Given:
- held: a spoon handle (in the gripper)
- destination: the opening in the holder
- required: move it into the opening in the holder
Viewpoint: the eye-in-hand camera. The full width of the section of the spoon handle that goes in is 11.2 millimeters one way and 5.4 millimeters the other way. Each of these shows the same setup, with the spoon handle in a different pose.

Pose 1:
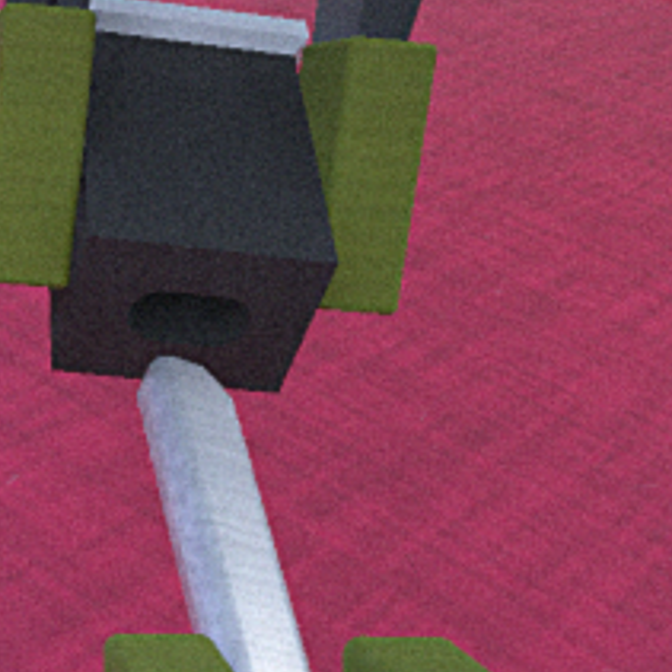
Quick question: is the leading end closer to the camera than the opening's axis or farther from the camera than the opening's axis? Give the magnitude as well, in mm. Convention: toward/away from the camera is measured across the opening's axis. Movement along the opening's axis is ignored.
Closer, 2 mm

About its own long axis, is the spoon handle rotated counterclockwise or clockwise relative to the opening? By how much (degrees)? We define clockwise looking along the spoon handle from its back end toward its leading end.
Clockwise, 23 degrees
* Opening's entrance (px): (189, 319)
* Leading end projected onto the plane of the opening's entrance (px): (171, 311)
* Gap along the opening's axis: 9 mm

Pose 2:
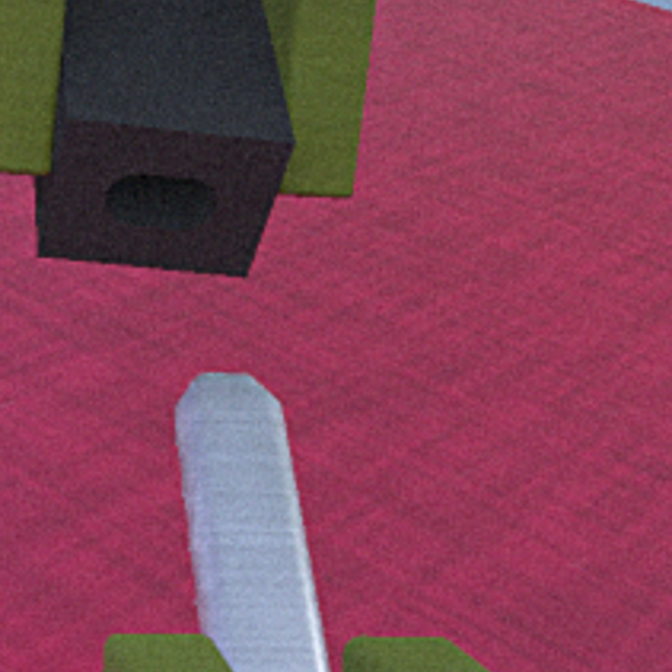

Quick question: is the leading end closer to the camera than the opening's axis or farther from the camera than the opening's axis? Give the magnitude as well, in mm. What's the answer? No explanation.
Farther, 1 mm

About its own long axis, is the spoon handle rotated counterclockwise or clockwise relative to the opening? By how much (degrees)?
Counterclockwise, 6 degrees
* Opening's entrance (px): (161, 202)
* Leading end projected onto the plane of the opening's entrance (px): (195, 204)
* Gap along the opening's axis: 30 mm

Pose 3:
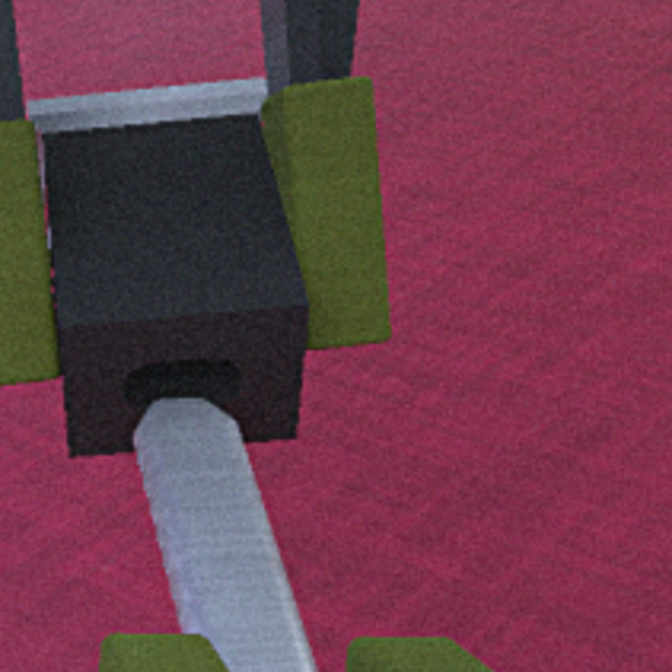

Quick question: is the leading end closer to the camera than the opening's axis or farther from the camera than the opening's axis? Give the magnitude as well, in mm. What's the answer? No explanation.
Closer, 2 mm

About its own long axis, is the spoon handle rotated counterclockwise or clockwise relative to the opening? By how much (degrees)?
Clockwise, 7 degrees
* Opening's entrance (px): (183, 385)
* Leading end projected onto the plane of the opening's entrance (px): (172, 371)
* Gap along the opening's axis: 6 mm

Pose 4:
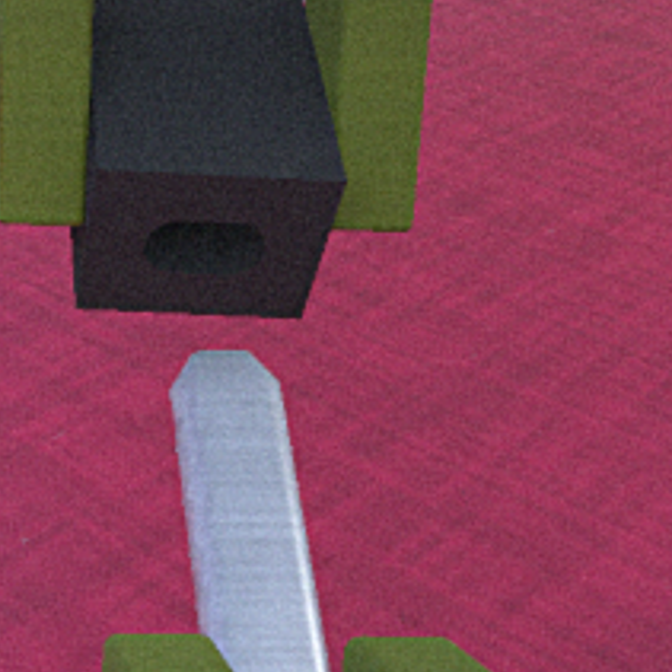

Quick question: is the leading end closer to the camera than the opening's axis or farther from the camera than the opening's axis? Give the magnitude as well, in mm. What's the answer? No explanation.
0 mm

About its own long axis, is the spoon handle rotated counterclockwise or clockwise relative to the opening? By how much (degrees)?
Counterclockwise, 2 degrees
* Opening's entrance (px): (204, 248)
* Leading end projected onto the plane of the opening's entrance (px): (204, 248)
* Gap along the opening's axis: 17 mm

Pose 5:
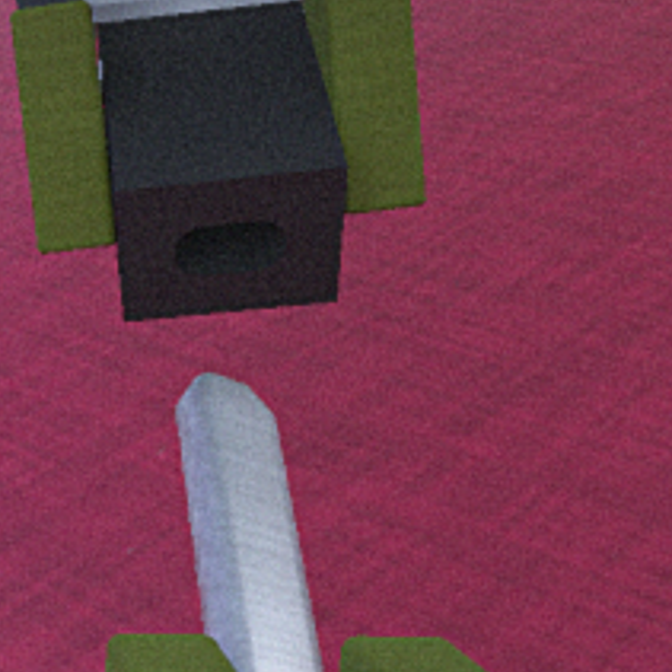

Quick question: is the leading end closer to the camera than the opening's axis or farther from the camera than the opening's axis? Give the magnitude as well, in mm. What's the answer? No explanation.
Closer, 4 mm

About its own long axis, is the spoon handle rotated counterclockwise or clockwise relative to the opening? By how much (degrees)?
Clockwise, 32 degrees
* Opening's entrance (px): (230, 248)
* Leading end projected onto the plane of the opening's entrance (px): (195, 227)
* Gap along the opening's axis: 27 mm

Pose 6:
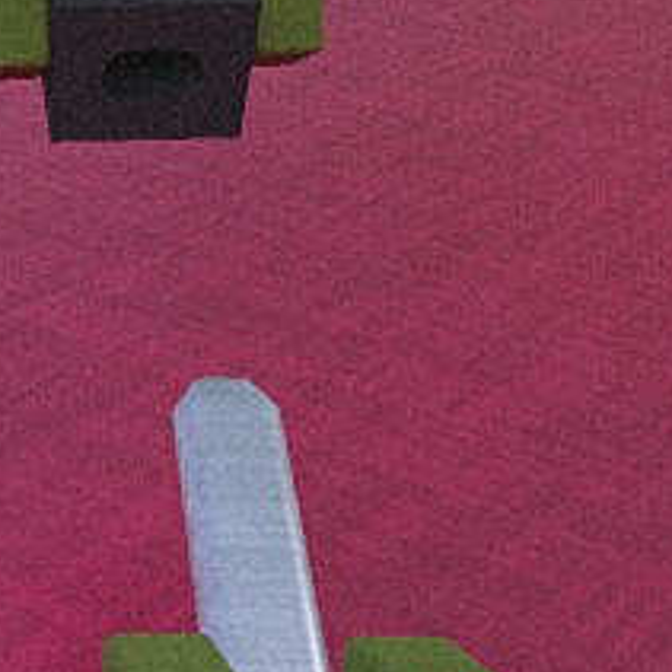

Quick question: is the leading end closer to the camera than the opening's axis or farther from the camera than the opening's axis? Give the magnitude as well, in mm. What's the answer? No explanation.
0 mm

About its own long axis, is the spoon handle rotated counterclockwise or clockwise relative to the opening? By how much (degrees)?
Clockwise, 1 degree
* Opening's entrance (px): (152, 75)
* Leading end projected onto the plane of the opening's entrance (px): (152, 74)
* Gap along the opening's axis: 60 mm

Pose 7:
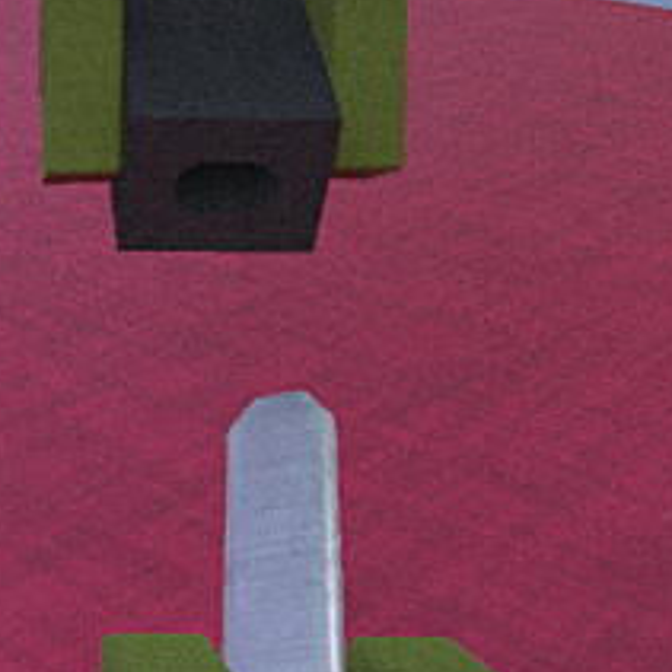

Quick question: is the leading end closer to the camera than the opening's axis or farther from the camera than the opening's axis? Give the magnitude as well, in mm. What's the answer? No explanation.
Closer, 3 mm

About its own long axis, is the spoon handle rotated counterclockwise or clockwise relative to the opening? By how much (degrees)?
Counterclockwise, 24 degrees
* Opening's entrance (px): (226, 187)
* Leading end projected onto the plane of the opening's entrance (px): (228, 167)
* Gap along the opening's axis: 45 mm
